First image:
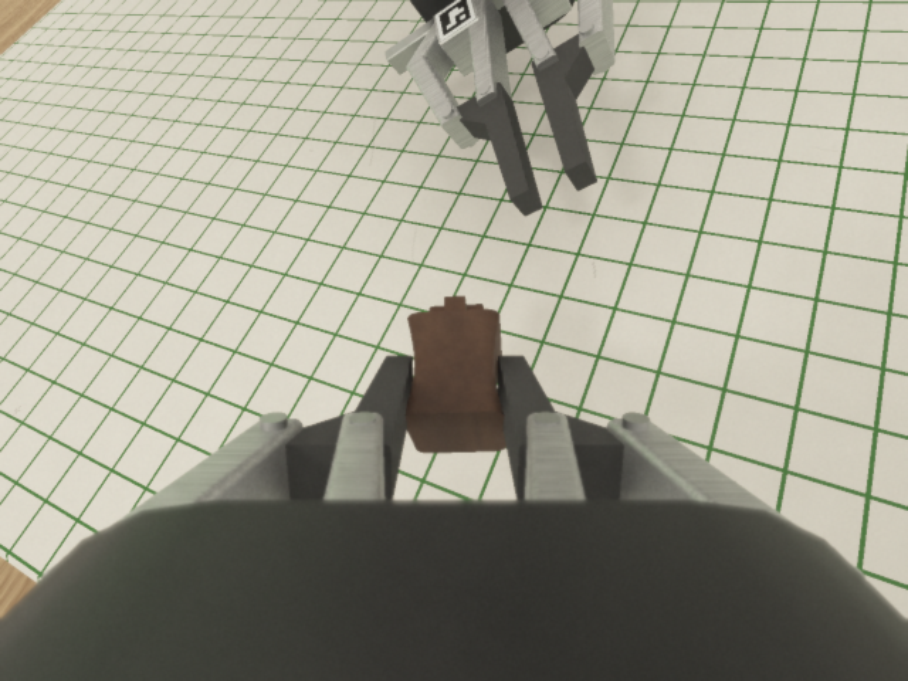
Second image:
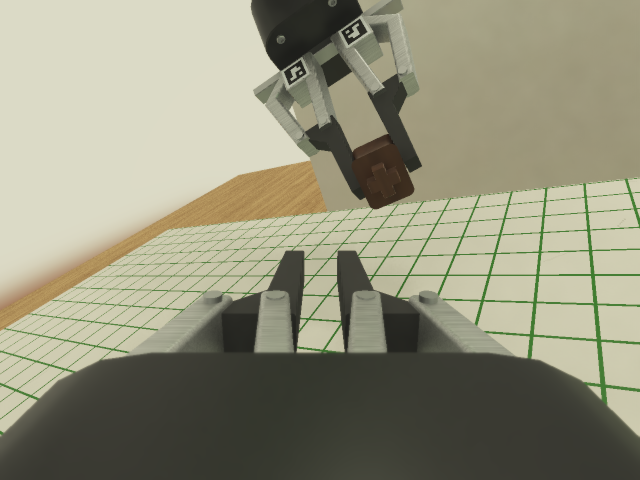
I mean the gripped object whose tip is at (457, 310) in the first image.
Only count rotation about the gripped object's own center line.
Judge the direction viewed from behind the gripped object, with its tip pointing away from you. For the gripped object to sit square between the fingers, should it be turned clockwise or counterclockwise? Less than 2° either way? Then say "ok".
Clockwise

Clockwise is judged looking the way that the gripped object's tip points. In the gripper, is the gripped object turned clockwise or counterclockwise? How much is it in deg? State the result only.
Counterclockwise, 5.6°

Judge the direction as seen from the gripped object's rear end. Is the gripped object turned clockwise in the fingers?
No
